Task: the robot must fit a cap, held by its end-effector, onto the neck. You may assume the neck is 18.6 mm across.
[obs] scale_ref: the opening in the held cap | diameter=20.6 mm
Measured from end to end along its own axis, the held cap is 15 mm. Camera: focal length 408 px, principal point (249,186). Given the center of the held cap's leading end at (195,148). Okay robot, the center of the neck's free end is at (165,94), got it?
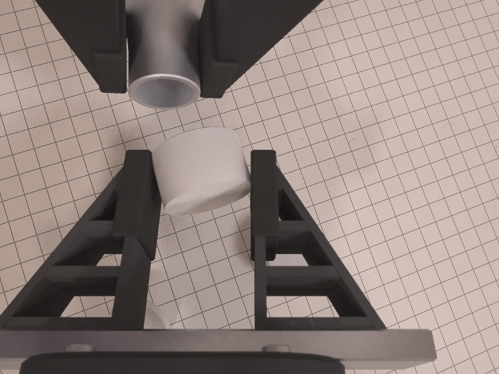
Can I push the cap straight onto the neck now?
No. Swing the cap's rear end 11.7° left and 2.6° to the far side, pivoting on its leading end. Shift the cap 7.4 mm left and 4.0 mm to the near side. Then guide it straight on.
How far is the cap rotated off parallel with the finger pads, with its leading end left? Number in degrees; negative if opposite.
16.8
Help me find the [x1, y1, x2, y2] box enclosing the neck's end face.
[128, 75, 200, 110]
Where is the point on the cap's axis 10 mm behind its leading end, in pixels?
(205,182)
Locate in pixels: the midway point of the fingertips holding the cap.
(204,167)
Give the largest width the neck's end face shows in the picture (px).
72
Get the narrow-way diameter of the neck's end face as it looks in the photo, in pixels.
35
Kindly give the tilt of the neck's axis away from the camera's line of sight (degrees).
61.1
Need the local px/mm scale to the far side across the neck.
1.9
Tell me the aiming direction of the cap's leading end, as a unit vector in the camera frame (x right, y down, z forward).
[-0.29, -0.92, 0.27]
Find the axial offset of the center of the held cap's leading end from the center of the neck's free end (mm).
13.9
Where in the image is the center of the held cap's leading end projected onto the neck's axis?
(166,143)
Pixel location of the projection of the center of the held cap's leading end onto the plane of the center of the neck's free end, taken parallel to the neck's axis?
(192,101)
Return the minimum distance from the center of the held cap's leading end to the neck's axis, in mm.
8.4
